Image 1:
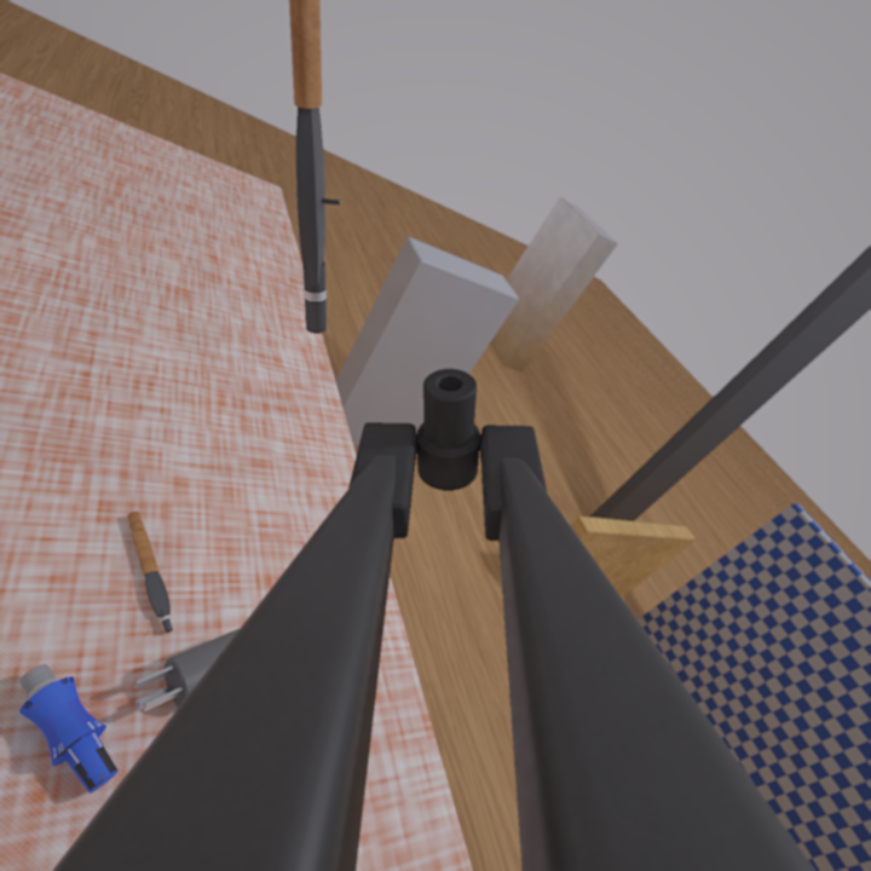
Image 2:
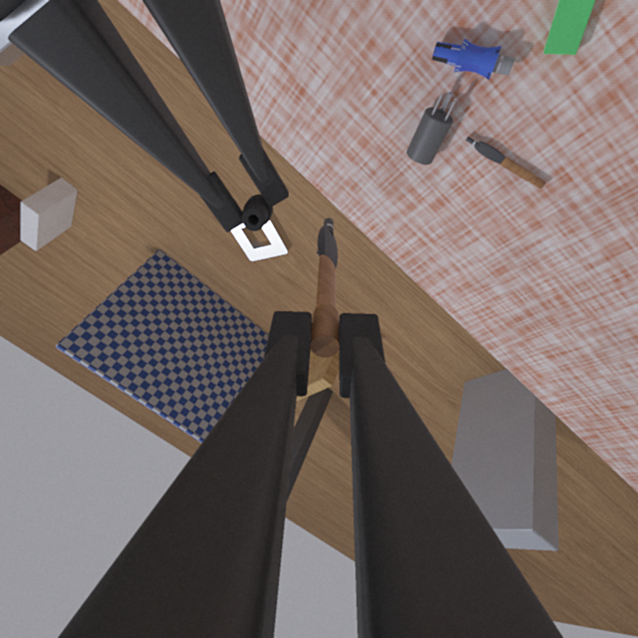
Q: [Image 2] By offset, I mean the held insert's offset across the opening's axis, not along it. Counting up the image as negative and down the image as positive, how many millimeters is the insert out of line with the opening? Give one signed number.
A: +1 mm
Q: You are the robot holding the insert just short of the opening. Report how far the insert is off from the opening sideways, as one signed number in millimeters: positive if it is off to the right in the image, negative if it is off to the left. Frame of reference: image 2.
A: +33 mm
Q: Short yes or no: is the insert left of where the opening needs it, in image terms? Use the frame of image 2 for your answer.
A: No
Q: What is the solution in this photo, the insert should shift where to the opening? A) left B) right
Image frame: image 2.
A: A
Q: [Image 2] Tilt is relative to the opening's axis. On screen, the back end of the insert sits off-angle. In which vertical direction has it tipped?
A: Down
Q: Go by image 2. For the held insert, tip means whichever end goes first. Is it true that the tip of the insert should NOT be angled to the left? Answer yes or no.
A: no
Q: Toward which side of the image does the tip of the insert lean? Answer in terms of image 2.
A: Right
